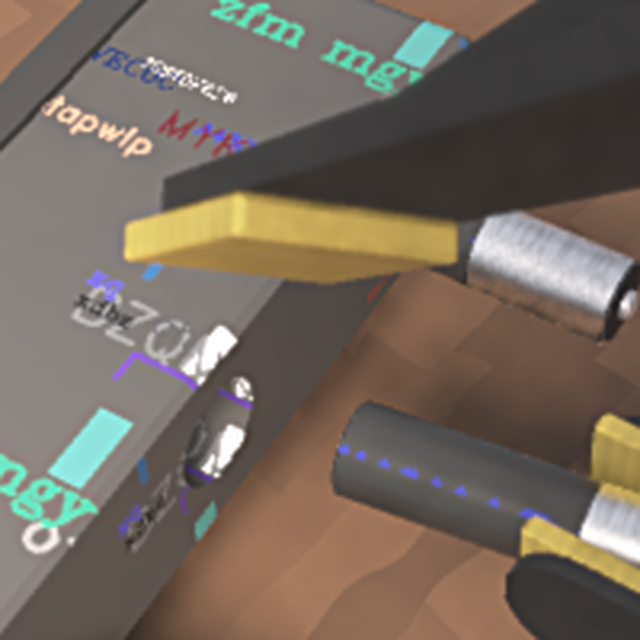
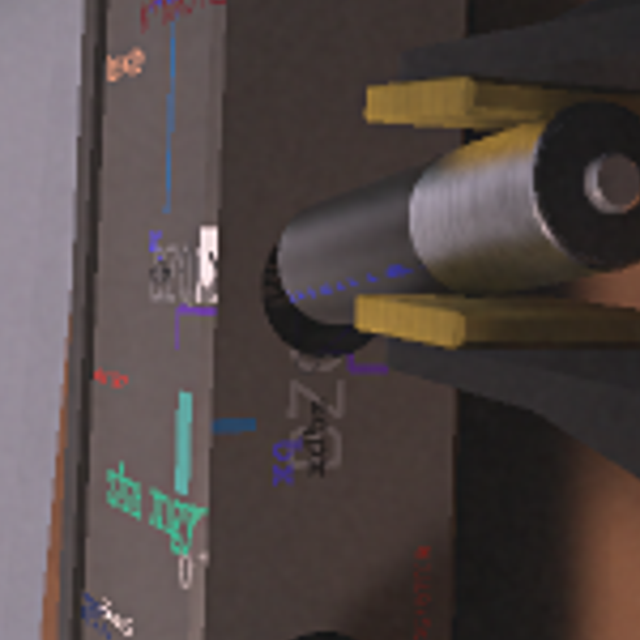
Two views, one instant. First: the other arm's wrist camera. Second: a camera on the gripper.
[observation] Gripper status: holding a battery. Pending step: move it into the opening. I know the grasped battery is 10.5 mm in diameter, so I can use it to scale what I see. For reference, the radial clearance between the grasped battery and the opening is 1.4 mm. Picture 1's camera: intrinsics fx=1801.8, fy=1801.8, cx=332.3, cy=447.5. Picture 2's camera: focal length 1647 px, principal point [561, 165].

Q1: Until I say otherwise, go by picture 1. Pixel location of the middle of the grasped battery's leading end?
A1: [350, 447]
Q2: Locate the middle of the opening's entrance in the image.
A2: [218, 433]
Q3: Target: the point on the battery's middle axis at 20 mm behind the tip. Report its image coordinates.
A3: [529, 510]
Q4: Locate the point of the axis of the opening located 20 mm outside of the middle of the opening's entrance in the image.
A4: [375, 510]
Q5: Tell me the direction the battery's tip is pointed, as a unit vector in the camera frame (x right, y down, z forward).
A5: [-0.90, -0.32, 0.28]
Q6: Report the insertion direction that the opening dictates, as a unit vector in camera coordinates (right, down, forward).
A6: [-0.85, -0.41, 0.33]
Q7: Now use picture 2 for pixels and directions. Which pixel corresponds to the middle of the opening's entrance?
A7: [329, 287]
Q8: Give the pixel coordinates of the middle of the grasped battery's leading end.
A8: [336, 262]
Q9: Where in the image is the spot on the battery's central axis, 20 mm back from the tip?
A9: [438, 232]
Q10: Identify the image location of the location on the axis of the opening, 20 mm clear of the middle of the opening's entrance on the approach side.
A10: [420, 291]
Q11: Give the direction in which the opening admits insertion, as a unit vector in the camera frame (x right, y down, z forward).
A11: [-0.50, 0.04, 0.87]
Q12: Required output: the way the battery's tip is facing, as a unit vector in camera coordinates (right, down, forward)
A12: [-0.49, 0.16, 0.86]
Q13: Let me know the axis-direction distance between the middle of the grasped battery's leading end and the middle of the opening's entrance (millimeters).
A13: 16
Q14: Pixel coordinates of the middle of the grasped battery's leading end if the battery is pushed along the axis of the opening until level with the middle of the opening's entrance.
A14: [270, 261]
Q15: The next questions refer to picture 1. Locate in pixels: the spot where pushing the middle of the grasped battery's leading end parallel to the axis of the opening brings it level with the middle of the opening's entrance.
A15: [225, 387]
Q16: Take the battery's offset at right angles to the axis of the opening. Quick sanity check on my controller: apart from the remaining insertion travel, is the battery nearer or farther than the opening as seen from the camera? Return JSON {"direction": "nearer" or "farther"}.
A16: {"direction": "nearer"}
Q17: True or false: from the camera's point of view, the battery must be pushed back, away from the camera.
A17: True
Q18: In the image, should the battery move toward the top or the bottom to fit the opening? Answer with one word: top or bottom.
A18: bottom
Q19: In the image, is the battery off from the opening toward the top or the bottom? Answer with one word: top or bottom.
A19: top
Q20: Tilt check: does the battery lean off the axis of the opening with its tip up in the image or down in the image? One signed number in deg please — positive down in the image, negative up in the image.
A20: 5.9
